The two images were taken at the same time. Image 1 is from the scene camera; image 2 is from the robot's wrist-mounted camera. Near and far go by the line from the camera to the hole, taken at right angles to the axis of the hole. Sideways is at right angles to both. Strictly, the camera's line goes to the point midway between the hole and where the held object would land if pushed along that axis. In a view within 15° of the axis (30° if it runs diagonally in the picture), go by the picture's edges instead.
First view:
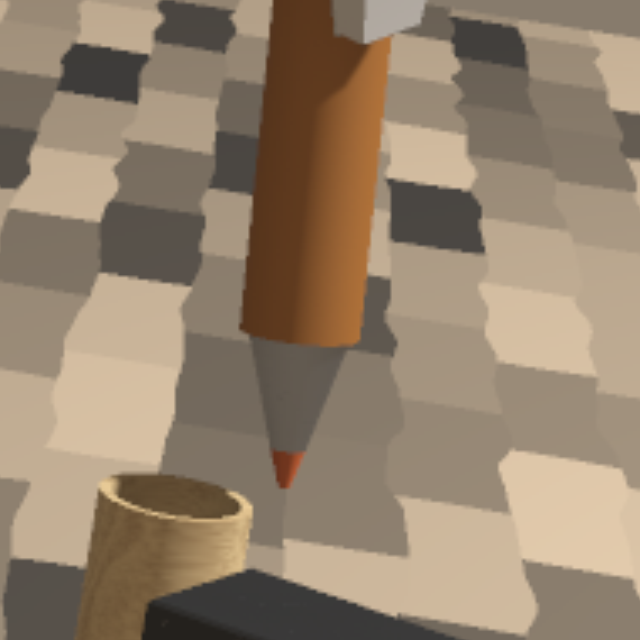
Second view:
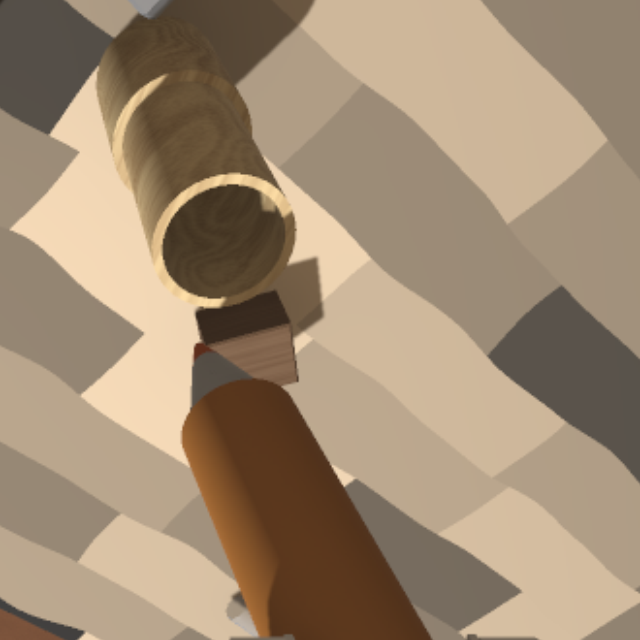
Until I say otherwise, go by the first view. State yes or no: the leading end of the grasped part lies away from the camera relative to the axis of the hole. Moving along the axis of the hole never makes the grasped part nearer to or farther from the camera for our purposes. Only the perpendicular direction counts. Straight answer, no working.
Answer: yes
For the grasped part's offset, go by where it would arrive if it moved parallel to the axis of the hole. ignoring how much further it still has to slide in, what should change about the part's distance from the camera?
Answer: make it closer
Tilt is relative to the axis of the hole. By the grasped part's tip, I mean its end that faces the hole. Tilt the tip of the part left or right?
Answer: Left
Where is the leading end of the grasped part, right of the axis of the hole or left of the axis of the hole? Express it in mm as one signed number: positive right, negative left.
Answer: 16.3
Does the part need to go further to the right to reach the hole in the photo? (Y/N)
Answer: N
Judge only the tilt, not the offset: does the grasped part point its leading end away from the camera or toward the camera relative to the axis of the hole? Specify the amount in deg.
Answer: 4° toward
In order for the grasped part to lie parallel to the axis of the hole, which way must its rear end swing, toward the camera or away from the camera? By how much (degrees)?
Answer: 4° toward
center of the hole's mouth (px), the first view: [176, 497]
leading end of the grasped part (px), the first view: [283, 486]
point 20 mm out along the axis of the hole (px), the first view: [196, 373]
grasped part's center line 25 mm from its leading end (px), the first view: [299, 330]
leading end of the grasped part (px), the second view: [199, 346]
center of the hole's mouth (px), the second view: [223, 243]
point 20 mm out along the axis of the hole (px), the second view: [248, 304]
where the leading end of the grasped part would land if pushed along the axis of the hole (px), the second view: [197, 341]
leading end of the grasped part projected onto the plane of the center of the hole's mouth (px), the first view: [282, 497]
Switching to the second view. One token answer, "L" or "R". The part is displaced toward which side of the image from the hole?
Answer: L
